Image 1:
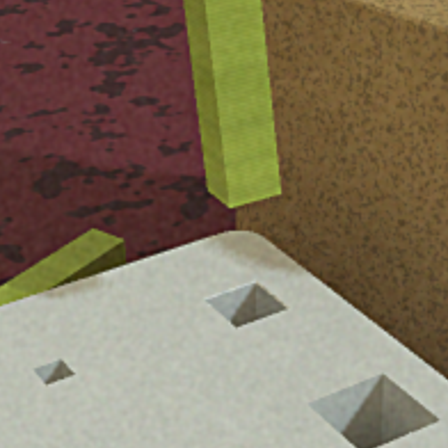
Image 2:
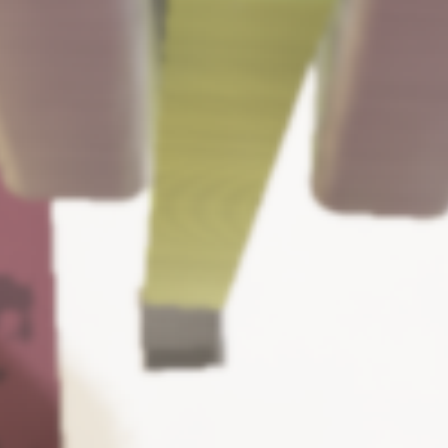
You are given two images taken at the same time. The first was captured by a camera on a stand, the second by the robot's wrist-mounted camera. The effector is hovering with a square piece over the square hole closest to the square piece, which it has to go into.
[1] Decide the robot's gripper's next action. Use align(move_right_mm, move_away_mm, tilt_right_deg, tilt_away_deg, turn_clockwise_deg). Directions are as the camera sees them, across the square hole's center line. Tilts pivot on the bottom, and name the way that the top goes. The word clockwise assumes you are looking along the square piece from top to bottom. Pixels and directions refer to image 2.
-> align(0.0, -0.3, -2, 7, -7)
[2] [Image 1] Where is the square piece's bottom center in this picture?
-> [244, 192]
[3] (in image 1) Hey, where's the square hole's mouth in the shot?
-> [246, 303]
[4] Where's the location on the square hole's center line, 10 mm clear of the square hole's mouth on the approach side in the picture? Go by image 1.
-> [244, 249]
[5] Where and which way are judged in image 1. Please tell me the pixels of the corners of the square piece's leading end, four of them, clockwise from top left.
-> [207, 190], [257, 176], [281, 193], [230, 208]
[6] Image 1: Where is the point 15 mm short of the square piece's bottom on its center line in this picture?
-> [233, 98]
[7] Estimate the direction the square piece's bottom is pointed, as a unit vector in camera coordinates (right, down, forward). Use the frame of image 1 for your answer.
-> [0.12, 0.90, 0.42]
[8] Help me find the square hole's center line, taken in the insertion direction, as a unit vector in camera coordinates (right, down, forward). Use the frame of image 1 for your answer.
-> [0.05, 0.86, 0.51]
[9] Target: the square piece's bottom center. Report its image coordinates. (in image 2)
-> [186, 263]
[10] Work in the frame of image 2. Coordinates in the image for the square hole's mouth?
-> [182, 328]
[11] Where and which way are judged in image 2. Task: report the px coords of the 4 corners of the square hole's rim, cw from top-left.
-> [136, 289], [224, 284], [229, 368], [141, 373]
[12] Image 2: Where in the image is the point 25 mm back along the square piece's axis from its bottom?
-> [199, 199]
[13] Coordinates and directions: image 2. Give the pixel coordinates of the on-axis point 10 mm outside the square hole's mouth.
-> [184, 299]
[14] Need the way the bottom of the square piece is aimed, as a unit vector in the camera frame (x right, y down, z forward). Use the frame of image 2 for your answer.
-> [0.01, 0.06, 1.00]
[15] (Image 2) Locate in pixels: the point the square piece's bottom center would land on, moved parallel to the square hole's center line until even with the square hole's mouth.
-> [182, 326]
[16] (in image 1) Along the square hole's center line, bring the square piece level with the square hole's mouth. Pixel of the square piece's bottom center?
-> [247, 304]
